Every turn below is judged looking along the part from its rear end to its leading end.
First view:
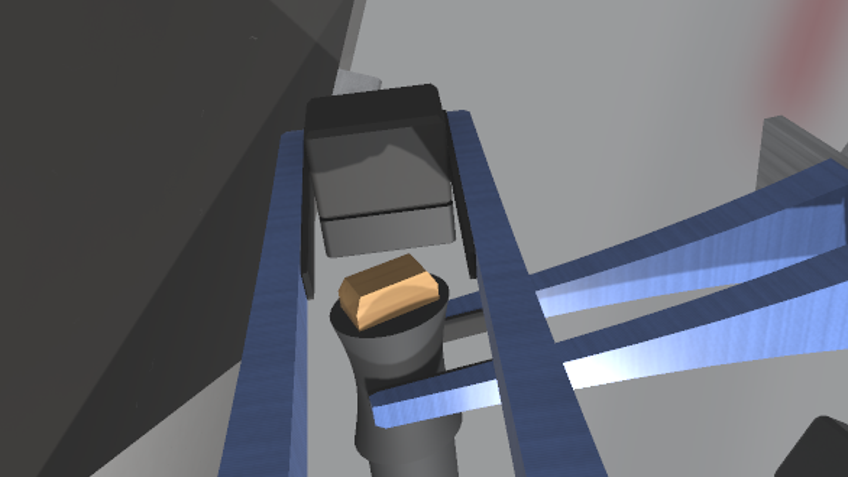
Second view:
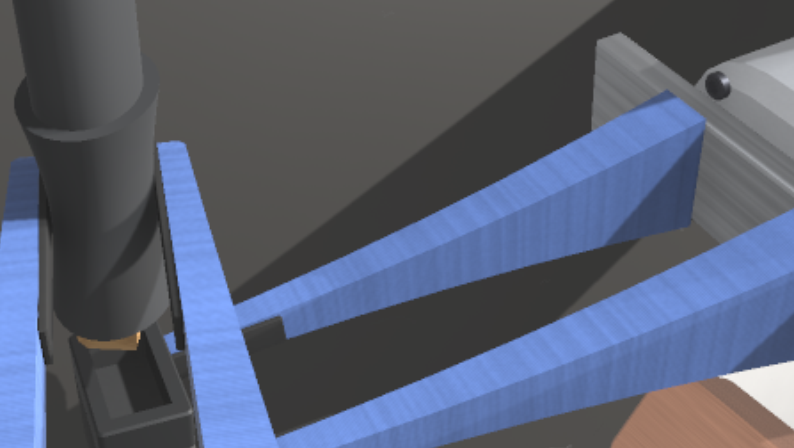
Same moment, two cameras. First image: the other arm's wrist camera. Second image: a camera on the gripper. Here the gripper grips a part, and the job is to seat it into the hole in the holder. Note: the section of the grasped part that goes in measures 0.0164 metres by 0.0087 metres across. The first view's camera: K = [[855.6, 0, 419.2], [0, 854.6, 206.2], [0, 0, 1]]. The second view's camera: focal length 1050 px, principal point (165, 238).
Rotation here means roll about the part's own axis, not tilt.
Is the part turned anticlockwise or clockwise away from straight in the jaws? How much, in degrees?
Clockwise, 13°
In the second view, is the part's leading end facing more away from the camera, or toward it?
Away
